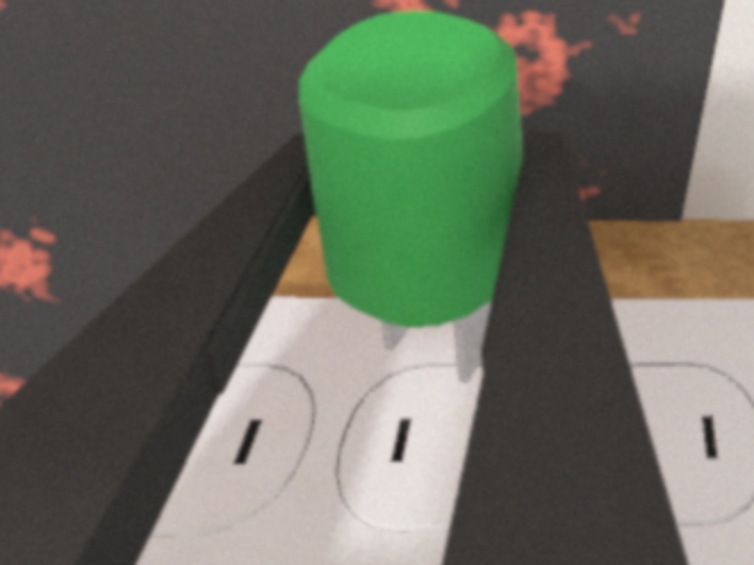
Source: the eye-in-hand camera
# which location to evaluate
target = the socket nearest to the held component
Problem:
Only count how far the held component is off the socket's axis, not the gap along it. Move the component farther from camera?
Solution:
Yes

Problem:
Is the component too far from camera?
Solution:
No

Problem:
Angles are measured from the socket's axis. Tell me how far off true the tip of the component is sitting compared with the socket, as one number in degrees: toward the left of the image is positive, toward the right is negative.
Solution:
-5°

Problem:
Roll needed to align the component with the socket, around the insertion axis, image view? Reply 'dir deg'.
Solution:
ccw 26

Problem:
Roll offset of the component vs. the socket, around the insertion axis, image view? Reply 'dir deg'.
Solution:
cw 26

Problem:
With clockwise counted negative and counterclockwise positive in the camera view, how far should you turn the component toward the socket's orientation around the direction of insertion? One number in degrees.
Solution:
+26°

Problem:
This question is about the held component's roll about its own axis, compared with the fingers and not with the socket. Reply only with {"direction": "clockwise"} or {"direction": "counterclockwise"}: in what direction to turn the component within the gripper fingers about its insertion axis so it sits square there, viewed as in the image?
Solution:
{"direction": "counterclockwise"}

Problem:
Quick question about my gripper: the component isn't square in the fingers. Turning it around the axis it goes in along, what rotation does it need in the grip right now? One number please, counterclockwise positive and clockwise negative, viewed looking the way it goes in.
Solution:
22°

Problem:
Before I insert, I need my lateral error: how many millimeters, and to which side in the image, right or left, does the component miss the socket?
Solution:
0.8 mm, left
